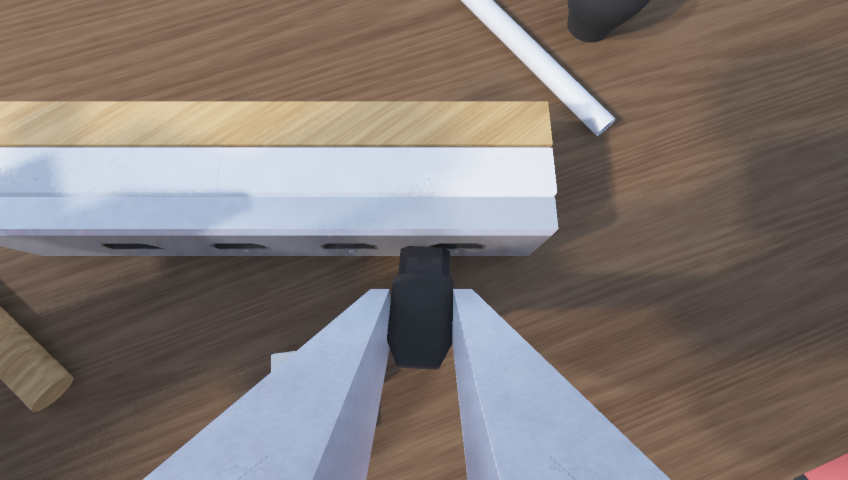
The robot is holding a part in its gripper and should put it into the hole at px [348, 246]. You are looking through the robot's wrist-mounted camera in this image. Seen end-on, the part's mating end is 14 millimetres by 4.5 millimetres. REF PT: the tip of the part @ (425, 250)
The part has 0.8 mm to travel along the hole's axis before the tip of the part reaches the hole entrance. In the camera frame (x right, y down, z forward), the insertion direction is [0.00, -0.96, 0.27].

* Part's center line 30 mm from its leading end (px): (418, 358)
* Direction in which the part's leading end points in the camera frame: [0.05, -0.88, 0.47]
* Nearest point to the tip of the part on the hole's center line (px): (348, 249)
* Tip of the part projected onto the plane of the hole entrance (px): (425, 247)
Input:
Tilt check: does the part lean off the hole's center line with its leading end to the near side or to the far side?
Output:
Far side
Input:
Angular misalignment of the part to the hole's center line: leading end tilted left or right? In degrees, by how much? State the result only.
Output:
Right, 4.5°
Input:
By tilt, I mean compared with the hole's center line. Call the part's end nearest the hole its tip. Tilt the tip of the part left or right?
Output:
Left
